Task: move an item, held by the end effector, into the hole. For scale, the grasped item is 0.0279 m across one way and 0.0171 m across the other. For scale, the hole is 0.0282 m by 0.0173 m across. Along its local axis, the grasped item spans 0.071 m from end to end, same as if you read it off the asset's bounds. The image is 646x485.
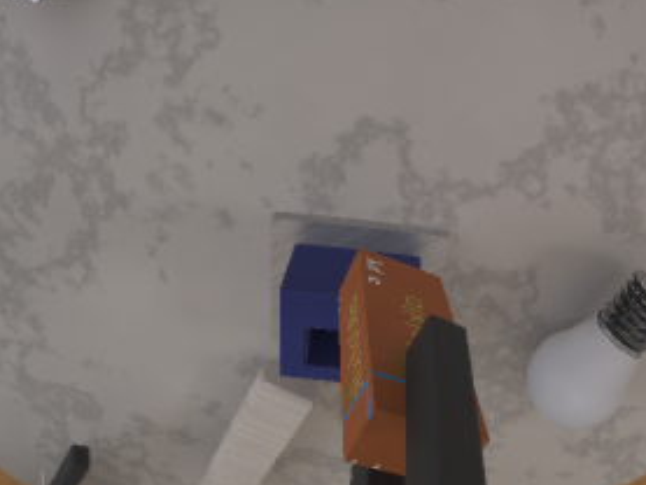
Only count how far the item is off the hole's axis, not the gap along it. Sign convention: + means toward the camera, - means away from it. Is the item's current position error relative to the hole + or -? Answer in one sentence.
The error is +.
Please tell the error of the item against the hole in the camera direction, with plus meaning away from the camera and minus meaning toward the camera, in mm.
-32.7 mm
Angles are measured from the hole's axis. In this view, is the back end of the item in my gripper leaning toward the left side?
No
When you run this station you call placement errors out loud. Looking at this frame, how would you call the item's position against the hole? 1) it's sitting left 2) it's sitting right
2
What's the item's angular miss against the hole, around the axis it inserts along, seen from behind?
18.1 degrees clockwise
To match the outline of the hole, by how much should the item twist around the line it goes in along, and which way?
Anticlockwise, 18.1°.
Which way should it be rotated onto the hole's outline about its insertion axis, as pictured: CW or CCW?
CCW
